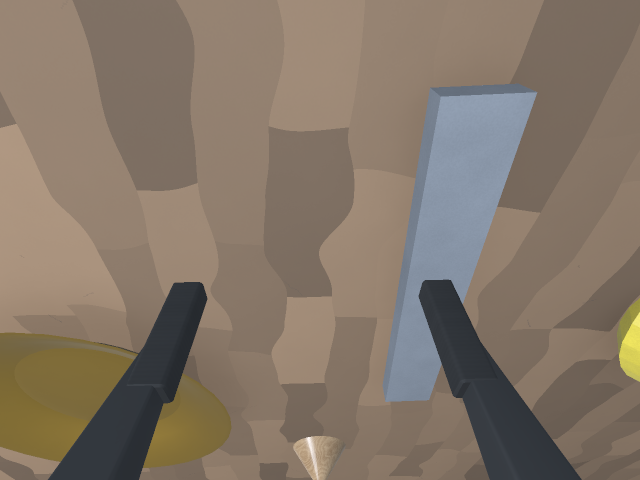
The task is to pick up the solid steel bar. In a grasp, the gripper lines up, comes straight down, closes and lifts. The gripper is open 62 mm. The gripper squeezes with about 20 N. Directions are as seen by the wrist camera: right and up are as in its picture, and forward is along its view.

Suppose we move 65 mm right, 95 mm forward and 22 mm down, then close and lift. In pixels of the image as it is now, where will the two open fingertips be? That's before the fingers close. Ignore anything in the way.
[376, 303] and [481, 302]

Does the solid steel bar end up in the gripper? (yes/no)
yes

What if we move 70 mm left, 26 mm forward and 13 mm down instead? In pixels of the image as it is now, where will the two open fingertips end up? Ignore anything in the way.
[40, 316] and [210, 314]

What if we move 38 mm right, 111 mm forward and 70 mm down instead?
[328, 373] and [426, 371]

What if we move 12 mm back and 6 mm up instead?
[190, 272] and [435, 270]

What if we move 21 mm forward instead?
[227, 281] and [401, 279]

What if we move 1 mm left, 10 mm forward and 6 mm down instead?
[213, 304] and [406, 302]

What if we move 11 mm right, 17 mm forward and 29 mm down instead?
[257, 367] and [436, 364]

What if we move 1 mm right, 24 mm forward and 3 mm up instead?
[231, 271] and [401, 269]
